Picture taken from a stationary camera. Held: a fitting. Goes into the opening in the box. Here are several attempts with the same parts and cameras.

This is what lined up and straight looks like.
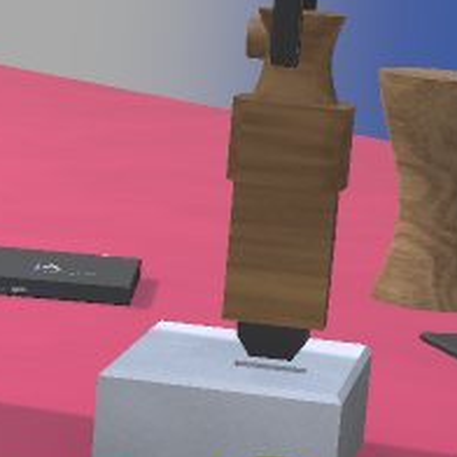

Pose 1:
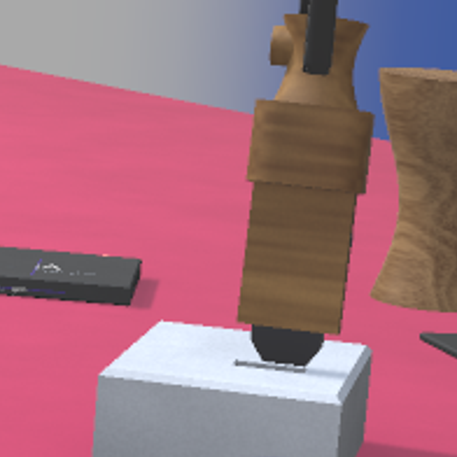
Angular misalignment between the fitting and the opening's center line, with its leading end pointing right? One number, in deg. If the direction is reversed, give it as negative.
-2

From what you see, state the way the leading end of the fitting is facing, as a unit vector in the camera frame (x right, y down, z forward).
[-0.12, 0.99, 0.04]

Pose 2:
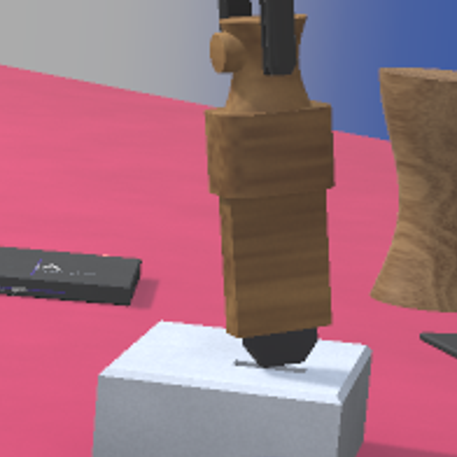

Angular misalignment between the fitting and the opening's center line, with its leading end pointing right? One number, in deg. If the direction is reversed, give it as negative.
8

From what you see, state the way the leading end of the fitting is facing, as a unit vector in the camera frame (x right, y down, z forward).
[0.06, 0.97, 0.21]

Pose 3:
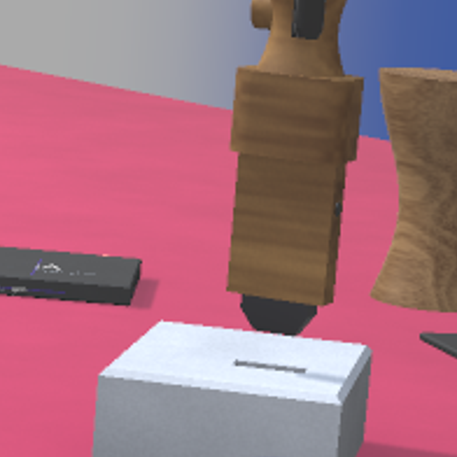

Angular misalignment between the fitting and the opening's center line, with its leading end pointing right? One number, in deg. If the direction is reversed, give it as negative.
0

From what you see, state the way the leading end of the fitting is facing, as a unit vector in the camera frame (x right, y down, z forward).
[-0.08, 0.98, 0.20]

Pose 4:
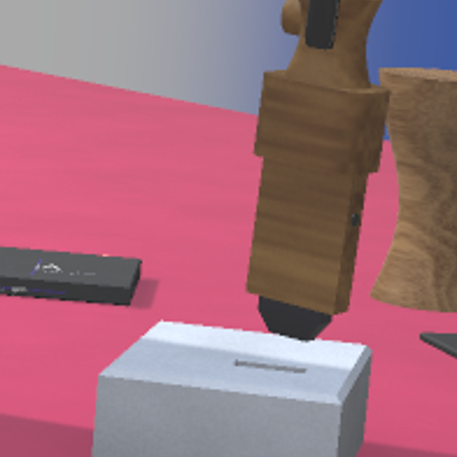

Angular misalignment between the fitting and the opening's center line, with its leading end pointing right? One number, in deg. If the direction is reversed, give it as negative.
-3

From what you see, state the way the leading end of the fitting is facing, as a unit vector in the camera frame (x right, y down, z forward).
[-0.13, 0.96, 0.25]
